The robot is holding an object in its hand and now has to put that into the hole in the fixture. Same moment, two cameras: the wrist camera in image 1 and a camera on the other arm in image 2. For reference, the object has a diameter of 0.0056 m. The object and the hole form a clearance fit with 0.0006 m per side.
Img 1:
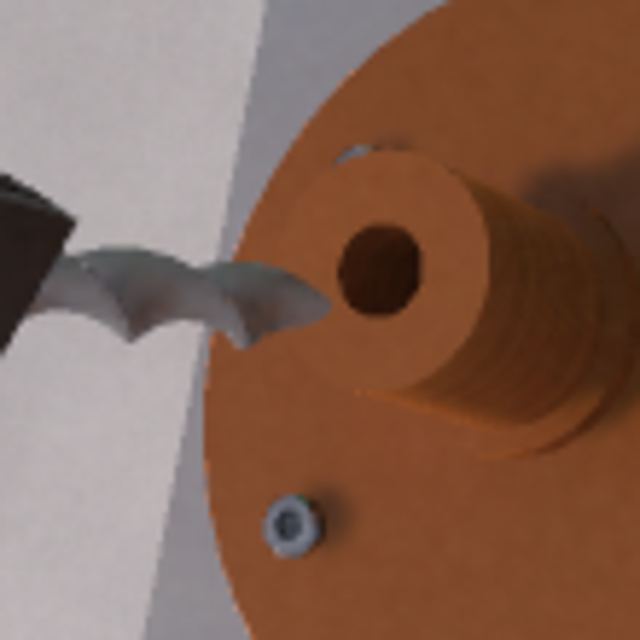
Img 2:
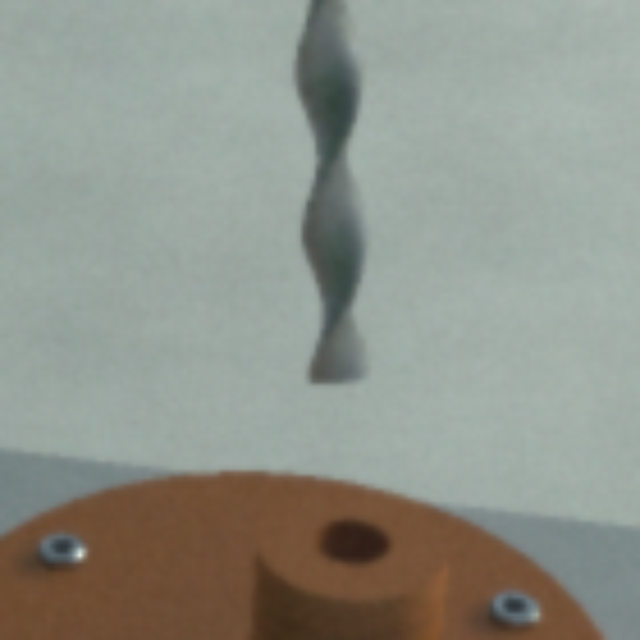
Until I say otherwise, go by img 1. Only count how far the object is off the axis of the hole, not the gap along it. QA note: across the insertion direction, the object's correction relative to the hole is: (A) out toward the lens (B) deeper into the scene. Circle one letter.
B

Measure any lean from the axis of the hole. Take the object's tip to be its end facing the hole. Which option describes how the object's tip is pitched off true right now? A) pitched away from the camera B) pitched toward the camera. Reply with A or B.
A

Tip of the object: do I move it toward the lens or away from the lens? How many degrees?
Toward the lens, 8°

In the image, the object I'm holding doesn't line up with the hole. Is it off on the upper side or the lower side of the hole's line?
lower

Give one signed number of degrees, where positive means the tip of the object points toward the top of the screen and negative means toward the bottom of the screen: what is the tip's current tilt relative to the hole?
6

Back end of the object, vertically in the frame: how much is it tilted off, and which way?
6°, down

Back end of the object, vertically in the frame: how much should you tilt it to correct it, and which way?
6°, up
